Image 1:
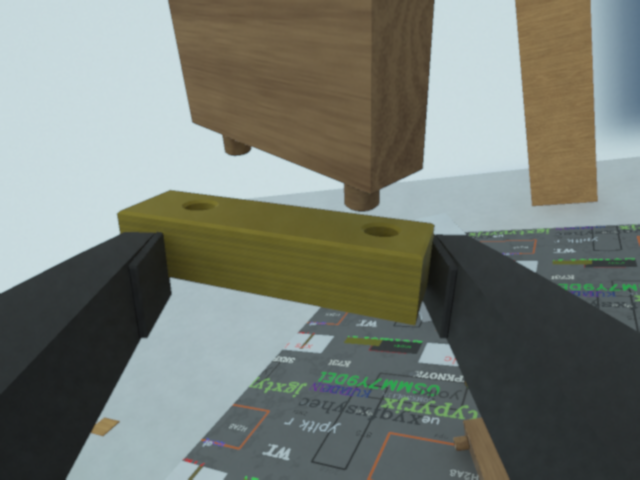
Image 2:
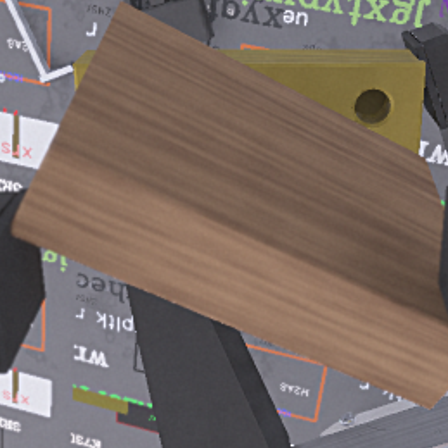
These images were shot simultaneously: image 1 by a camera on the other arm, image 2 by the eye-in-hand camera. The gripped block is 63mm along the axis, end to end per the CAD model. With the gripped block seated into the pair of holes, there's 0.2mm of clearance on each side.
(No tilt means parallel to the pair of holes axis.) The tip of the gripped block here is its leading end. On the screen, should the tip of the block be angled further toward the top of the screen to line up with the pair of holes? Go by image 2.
No

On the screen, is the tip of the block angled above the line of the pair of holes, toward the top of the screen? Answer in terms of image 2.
Yes

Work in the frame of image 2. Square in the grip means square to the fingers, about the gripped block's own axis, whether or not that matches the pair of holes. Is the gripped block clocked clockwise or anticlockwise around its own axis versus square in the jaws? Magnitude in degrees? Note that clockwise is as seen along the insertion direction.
clockwise, 29°

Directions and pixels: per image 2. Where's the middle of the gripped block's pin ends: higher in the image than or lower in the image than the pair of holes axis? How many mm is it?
higher, 4.8 mm

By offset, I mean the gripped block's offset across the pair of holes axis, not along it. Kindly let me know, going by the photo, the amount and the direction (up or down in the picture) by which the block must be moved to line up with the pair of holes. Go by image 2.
Down, 4.8 mm

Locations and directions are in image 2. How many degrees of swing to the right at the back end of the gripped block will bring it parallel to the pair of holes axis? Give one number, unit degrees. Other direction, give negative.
1

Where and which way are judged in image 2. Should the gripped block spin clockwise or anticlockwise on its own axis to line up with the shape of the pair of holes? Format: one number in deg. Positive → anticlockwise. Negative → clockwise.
29

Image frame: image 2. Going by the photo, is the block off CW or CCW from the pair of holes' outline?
It's off 29° CW.

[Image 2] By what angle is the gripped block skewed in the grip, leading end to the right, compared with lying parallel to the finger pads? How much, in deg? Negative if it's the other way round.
1
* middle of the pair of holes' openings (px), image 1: (285,216)
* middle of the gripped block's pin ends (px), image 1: (291,174)
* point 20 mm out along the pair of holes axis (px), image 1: (284,133)
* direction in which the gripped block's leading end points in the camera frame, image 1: [0.05, 0.85, 0.52]
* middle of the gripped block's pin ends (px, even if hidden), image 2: (262,97)
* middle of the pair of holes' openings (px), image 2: (263,107)
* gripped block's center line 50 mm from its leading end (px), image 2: (261,237)
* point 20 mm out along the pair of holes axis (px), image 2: (264,135)
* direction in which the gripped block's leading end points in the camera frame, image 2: [-0.01, -0.51, 0.86]
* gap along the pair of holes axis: 9.2 mm
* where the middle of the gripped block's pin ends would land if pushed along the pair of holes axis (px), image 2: (262,86)
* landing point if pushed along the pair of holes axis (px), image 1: (291,210)
